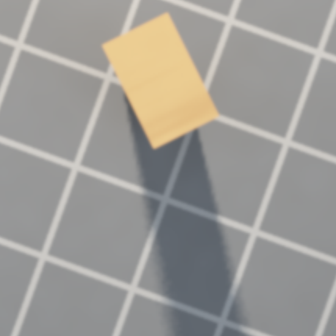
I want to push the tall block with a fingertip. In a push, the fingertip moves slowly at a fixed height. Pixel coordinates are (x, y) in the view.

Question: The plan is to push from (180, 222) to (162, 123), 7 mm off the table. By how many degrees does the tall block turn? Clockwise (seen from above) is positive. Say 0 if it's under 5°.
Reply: 0

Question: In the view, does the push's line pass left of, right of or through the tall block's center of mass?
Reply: Through it

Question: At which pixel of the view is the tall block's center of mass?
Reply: (158, 87)
